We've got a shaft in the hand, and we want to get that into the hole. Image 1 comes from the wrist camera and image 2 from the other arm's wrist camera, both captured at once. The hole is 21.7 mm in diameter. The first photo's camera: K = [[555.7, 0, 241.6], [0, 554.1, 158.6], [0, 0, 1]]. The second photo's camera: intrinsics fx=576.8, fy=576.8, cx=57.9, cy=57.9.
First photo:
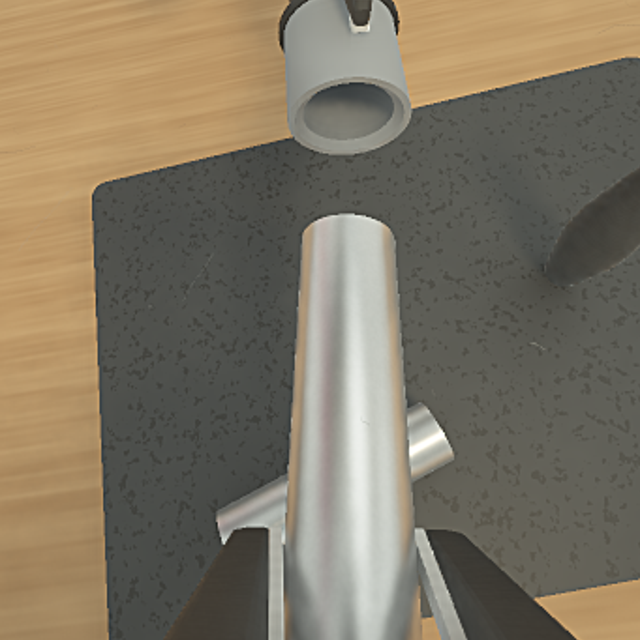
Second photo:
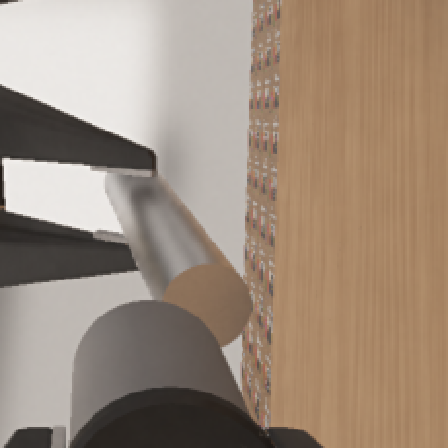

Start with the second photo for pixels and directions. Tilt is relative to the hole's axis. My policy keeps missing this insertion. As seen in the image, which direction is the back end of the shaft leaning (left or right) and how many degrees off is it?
Left, 5 degrees
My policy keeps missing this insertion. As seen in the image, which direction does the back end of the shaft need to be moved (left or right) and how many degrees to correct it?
Right, 5 degrees
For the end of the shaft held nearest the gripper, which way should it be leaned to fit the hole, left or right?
right
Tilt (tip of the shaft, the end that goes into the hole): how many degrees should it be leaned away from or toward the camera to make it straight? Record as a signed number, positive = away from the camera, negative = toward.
-7°
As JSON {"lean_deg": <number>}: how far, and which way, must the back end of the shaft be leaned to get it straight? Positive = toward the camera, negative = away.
{"lean_deg": -7}
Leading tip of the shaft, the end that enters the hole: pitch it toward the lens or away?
Toward the lens
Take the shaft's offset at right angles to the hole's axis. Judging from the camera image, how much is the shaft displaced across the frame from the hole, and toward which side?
15.6 mm toward the right
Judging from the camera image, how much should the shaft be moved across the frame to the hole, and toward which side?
15.6 mm toward the left
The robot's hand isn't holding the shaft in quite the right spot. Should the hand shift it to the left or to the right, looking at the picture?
It should shift it to the left.
